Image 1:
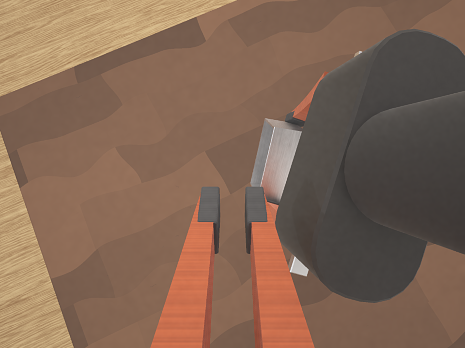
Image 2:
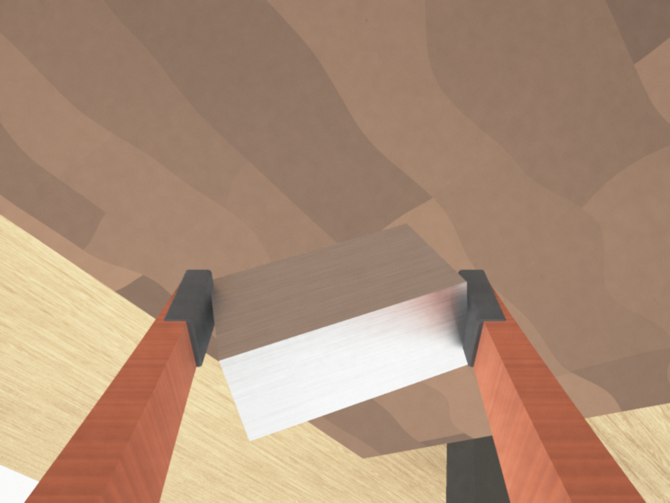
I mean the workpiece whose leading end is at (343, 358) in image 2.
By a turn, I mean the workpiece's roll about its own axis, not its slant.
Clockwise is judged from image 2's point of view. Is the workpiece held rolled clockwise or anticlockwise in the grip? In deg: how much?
16.8 degrees anticlockwise
